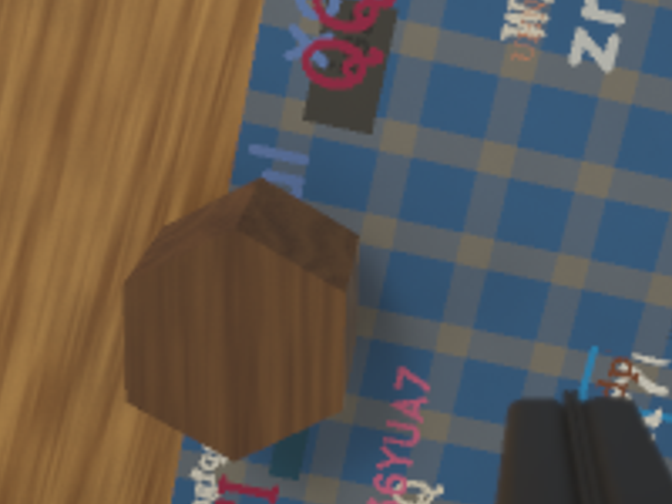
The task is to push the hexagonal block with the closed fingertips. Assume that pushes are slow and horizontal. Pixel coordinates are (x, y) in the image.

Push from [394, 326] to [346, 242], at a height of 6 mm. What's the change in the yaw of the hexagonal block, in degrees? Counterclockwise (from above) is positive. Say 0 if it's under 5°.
20
